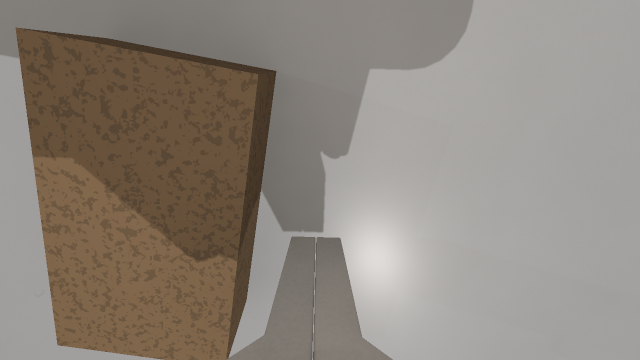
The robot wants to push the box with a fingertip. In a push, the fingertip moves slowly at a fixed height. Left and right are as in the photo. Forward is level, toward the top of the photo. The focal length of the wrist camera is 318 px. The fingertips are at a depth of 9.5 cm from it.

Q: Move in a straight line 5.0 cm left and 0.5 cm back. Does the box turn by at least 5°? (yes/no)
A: yes
